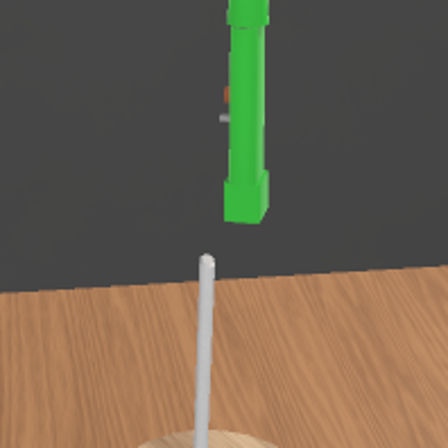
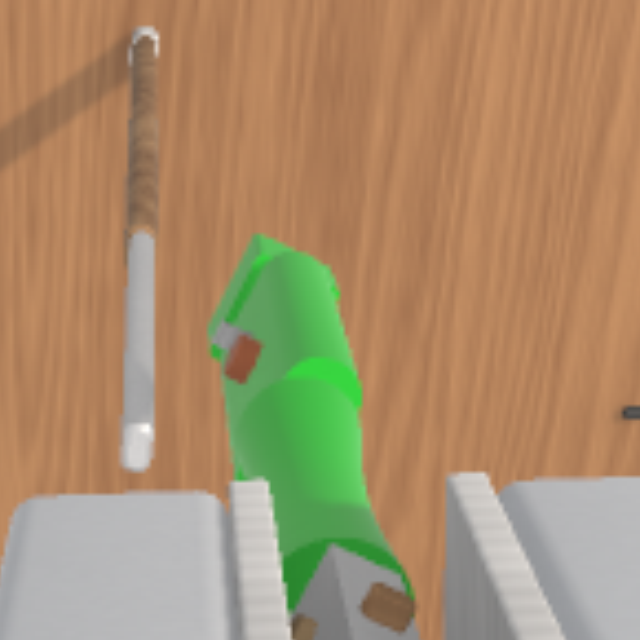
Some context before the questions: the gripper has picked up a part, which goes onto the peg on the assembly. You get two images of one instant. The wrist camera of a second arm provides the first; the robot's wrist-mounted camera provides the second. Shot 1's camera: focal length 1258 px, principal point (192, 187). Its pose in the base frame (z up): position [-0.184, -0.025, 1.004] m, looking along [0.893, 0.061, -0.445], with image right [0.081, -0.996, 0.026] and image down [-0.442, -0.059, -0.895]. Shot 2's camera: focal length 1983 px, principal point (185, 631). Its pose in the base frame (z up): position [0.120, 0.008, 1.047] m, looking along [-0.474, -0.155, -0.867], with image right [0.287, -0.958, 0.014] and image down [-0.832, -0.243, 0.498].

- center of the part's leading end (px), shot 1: (246, 215)
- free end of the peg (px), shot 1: (207, 259)
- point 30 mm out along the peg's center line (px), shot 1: (212, 126)
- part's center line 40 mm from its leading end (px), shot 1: (247, 36)
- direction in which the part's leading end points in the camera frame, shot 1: [0.01, 0.94, 0.33]
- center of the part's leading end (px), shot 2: (269, 299)
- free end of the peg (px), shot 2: (137, 450)
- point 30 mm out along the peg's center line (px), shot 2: (134, 603)
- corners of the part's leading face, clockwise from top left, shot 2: (255, 230), (333, 268), (282, 367), (205, 330)
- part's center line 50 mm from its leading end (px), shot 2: (304, 470)
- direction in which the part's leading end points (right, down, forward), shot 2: [-0.01, -0.38, 0.92]
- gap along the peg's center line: 1.2 mm
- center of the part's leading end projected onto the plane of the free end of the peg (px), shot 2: (268, 294)
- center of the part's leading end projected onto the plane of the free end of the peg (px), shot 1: (245, 220)

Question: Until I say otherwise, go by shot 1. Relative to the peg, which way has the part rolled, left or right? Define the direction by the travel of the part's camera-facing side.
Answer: left

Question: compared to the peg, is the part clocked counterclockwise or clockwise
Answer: clockwise

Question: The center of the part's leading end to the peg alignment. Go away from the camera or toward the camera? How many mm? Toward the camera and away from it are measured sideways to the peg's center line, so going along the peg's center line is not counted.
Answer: toward, 18.1 mm

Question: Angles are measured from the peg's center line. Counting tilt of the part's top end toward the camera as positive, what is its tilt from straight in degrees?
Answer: -7°

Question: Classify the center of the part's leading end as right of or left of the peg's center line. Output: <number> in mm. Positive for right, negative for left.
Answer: 7.8

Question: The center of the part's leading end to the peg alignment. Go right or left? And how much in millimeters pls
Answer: left, 7.8 mm

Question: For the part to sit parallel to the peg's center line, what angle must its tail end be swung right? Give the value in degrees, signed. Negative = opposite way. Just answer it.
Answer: 2

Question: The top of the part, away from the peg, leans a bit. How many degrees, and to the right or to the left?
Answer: 2° to the left
